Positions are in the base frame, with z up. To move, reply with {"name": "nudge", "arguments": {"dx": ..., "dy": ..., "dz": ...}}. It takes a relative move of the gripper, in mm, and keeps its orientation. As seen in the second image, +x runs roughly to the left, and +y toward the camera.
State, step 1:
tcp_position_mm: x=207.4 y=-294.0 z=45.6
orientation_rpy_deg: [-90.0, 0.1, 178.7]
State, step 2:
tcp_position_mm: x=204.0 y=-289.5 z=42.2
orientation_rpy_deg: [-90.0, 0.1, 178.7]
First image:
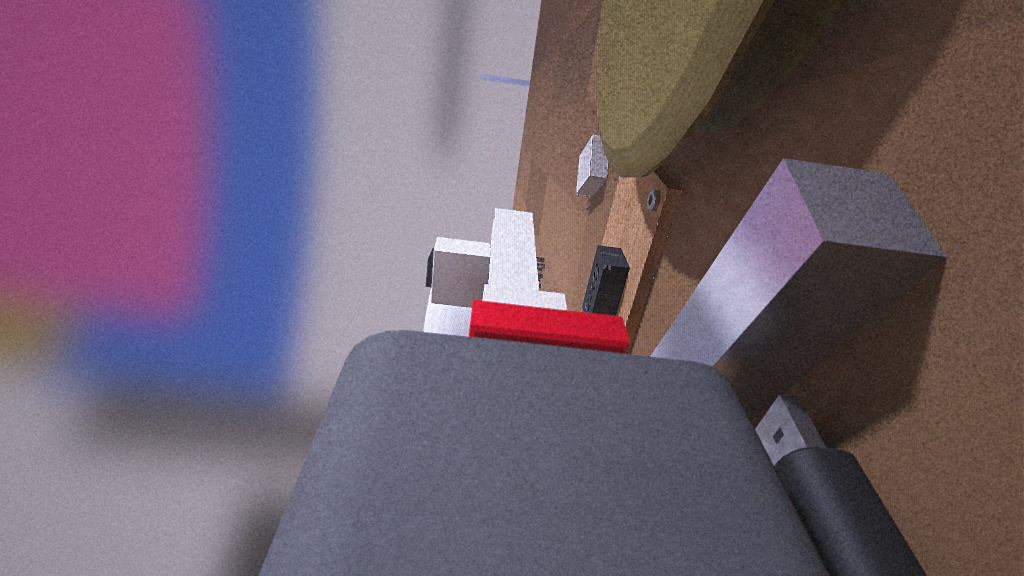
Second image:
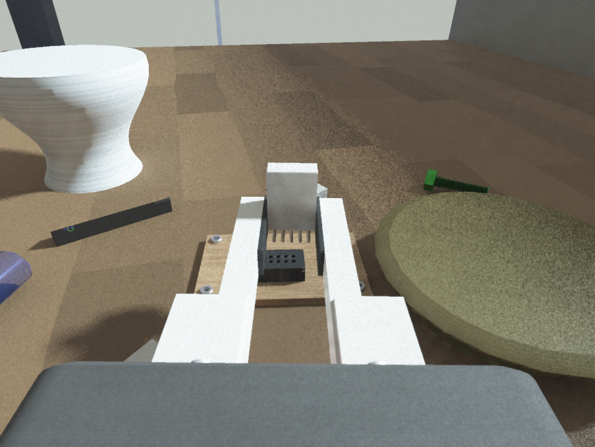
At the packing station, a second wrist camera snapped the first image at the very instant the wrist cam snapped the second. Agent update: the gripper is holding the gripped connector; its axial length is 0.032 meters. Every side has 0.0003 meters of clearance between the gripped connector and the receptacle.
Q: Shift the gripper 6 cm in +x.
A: {"name": "nudge", "arguments": {"dx": 60.0, "dy": 0.0, "dz": 0.0}}

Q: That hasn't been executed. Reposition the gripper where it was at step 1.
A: {"name": "nudge", "arguments": {"dx": 3.4, "dy": -4.5, "dz": 3.4}}

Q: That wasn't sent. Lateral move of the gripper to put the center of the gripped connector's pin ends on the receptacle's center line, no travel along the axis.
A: {"name": "nudge", "arguments": {"dx": 5.8, "dy": -10.9, "dz": 0.0}}
